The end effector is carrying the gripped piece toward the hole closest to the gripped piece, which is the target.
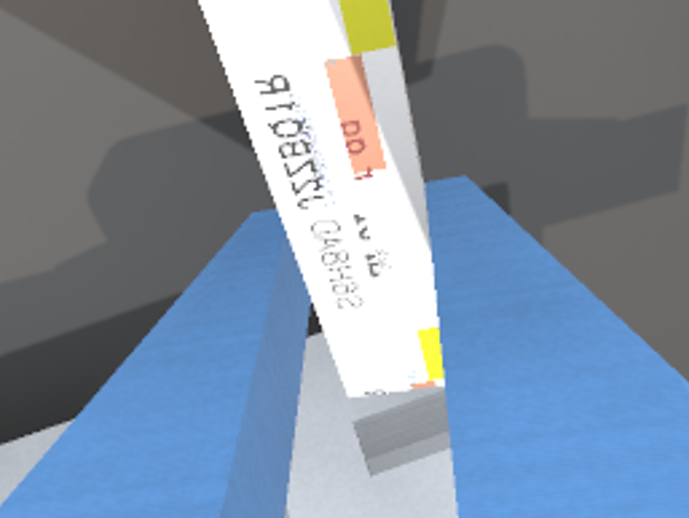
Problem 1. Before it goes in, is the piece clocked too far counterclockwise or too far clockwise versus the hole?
clockwise

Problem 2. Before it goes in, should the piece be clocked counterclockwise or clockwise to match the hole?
counterclockwise

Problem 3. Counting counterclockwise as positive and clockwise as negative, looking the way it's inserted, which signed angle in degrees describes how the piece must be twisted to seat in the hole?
14°

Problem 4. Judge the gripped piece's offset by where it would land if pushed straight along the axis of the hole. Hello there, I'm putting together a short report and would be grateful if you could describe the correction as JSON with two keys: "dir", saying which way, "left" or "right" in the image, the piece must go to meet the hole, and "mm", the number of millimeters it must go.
{"dir": "right", "mm": 1.4}

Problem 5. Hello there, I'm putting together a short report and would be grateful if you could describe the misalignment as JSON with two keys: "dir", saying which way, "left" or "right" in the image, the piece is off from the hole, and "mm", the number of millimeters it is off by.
{"dir": "left", "mm": 1.4}

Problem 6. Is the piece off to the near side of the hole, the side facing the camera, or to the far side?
far

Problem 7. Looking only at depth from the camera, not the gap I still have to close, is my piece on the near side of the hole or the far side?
It's on the far side.
